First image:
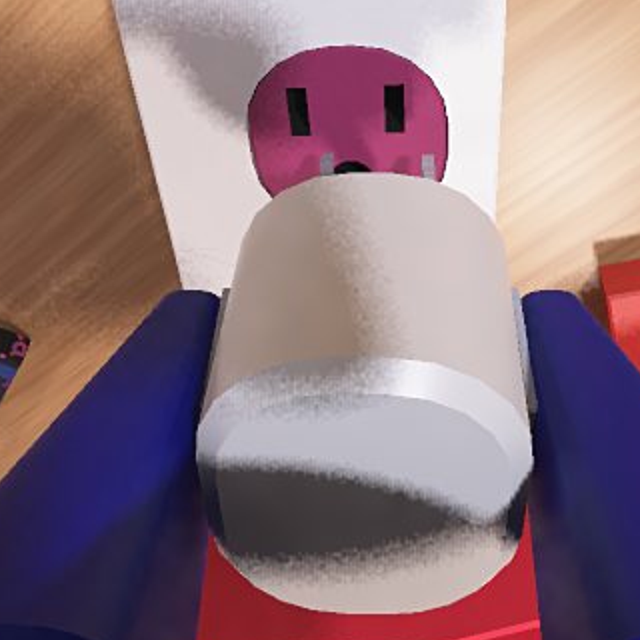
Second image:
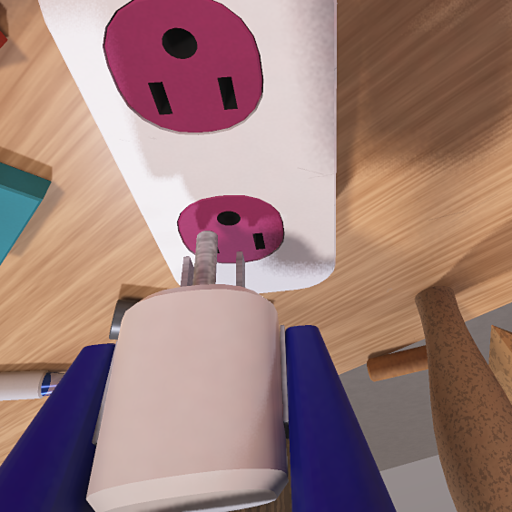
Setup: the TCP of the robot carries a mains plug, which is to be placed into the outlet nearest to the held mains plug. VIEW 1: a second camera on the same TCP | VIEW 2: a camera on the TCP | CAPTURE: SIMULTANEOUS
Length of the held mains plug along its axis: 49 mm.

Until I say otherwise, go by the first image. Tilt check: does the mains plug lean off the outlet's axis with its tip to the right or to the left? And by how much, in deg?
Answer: right, 1°
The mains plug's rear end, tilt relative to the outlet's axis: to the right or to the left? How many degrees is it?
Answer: left, 1°
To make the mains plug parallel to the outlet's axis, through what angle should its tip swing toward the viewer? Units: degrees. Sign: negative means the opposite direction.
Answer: 3
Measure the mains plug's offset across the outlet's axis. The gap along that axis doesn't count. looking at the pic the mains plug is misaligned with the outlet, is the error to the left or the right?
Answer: to the right
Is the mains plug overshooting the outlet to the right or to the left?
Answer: right
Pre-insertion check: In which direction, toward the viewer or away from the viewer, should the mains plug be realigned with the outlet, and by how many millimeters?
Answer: Toward the viewer, 4.4 mm
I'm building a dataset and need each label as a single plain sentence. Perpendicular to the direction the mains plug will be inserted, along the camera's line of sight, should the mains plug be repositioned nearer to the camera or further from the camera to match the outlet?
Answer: It should be repositioned nearer to the camera.
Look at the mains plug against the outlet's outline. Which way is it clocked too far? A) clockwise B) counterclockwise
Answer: A
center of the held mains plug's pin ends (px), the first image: (378, 205)
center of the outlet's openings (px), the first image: (348, 143)
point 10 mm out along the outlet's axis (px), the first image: (346, 187)
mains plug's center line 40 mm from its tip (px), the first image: (367, 440)
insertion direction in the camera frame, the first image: [0.00, -0.65, 0.76]
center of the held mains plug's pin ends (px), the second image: (211, 248)
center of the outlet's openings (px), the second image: (232, 232)
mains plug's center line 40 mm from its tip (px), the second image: (200, 443)
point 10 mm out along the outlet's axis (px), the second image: (230, 265)
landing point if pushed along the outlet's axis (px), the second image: (214, 222)
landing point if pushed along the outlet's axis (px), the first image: (378, 170)
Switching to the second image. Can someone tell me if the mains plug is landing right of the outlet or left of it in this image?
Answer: It's landing left of it.
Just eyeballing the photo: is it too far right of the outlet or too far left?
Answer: It's too far left.
